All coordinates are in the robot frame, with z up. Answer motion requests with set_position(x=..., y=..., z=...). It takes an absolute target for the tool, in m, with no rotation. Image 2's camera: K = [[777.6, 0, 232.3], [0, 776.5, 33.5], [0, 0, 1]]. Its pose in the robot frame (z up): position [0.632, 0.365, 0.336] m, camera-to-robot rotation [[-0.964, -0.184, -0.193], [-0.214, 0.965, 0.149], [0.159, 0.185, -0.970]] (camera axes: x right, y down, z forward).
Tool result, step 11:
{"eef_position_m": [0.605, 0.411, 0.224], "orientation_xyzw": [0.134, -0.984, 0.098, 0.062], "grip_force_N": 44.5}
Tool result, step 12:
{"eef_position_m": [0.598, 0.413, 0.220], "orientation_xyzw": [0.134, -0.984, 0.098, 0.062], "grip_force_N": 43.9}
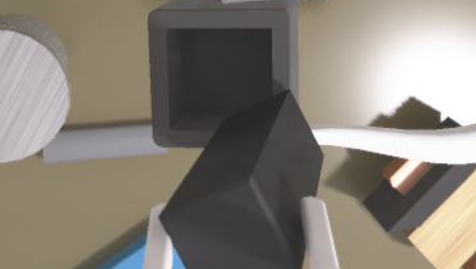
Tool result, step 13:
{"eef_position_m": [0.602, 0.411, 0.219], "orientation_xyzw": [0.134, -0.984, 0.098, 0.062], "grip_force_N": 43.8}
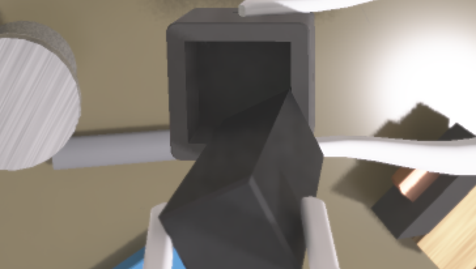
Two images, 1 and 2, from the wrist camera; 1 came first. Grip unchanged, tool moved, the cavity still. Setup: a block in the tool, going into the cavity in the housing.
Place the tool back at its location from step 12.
set_position(x=0.598, y=0.413, z=0.220)
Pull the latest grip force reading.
43.8 N
